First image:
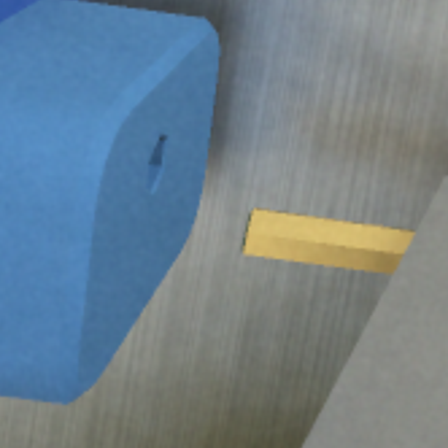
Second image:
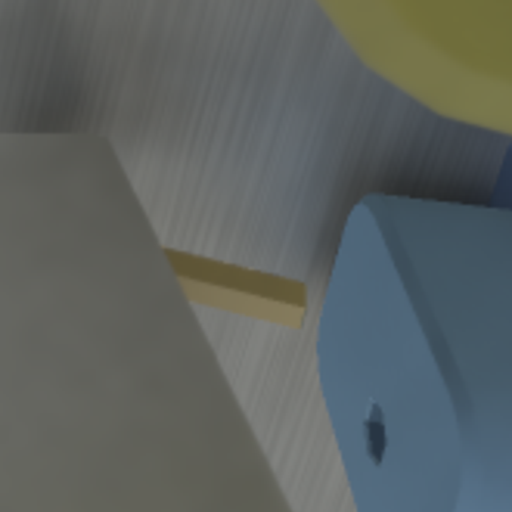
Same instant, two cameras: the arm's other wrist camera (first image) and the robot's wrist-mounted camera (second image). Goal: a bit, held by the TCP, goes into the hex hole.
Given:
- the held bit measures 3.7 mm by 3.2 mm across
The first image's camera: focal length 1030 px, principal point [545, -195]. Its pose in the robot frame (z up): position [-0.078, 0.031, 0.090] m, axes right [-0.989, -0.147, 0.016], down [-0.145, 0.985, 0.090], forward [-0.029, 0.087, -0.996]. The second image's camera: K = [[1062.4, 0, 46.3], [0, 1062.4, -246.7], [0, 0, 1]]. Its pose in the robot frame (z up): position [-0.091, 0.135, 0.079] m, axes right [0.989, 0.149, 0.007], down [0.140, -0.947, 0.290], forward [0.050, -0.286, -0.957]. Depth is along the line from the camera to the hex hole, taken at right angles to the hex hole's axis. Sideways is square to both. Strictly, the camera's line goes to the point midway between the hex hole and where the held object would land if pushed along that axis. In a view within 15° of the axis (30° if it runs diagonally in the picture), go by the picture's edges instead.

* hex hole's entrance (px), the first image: [157, 164]
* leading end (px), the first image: [246, 230]
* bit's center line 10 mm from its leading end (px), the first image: [373, 247]
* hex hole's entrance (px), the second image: [374, 431]
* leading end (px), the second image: [301, 305]
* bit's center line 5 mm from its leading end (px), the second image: [238, 289]
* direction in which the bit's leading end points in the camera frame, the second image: [0.97, 0.23, -0.03]
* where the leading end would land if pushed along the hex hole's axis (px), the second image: [376, 314]
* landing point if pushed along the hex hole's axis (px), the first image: [169, 219]
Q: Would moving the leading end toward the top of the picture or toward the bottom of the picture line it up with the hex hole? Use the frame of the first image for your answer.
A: up
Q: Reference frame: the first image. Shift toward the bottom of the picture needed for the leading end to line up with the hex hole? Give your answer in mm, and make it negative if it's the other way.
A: -3.7
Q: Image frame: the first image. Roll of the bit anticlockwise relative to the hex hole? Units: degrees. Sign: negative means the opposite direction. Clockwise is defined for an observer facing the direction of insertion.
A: +6
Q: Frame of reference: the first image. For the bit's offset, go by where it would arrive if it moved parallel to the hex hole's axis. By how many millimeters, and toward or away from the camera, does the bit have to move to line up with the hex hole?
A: 7.1 mm toward the camera.
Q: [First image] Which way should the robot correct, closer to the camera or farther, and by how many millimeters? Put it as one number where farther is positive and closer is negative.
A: -7.1 mm
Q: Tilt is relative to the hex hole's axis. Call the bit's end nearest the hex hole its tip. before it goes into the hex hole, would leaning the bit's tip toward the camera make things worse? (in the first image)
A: yes
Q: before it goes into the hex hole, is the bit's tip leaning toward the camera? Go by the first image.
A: yes
